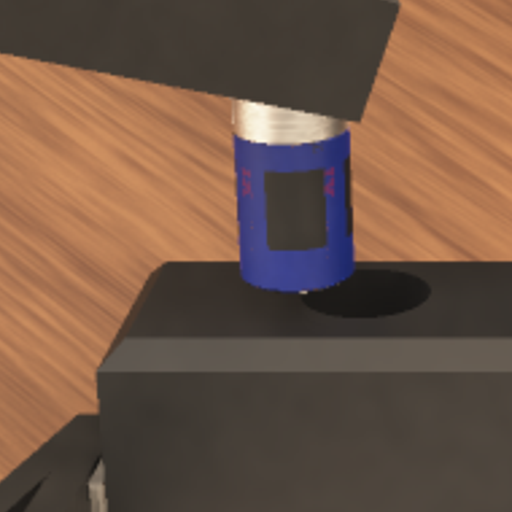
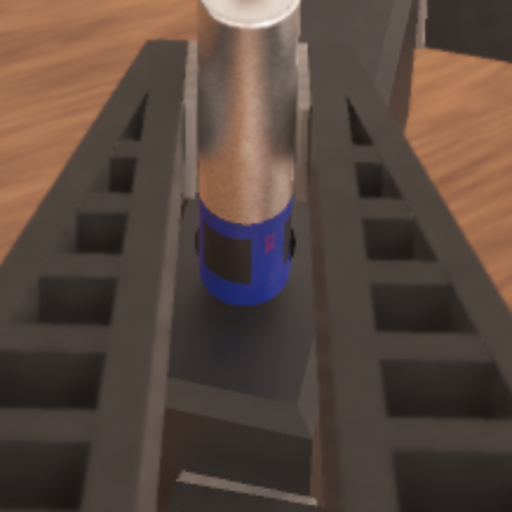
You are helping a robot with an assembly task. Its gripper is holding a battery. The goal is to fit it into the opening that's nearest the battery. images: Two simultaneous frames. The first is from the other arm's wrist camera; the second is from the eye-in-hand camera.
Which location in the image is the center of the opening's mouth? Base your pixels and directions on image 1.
x=366, y=292
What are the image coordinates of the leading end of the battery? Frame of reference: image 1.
x=298, y=273
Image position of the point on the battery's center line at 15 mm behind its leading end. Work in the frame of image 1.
x=290, y=119
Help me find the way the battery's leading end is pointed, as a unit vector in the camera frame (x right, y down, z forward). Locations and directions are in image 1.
[0.00, 0.95, 0.30]
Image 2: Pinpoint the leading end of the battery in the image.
x=244, y=270
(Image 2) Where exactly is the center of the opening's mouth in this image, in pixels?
x=245, y=241
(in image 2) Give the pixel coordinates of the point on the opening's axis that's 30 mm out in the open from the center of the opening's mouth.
x=248, y=61
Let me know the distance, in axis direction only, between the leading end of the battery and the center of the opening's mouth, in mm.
2.5 mm
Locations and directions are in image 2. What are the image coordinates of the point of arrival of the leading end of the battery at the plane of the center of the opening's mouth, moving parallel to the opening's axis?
x=243, y=284
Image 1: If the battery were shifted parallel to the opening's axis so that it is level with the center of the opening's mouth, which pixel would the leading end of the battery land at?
x=299, y=298
